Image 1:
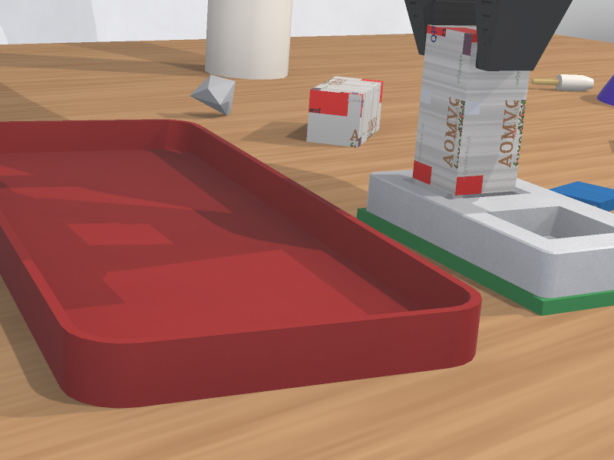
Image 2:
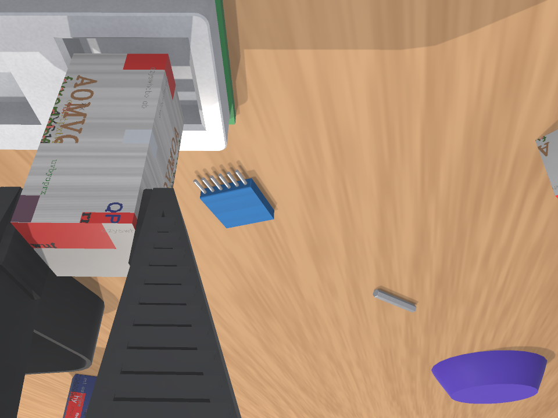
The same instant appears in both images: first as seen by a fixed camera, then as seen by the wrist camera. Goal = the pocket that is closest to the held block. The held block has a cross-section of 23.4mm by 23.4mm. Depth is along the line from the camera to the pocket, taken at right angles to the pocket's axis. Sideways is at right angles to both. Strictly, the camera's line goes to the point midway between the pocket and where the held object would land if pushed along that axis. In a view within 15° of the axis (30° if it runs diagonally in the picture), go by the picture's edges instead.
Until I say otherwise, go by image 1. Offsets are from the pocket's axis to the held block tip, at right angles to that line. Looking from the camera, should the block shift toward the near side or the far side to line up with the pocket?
Far side
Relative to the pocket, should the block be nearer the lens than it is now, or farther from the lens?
Farther
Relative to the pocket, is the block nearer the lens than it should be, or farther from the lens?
Nearer
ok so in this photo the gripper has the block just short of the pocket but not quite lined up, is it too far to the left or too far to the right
too far to the right
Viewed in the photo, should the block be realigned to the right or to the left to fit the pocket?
Left
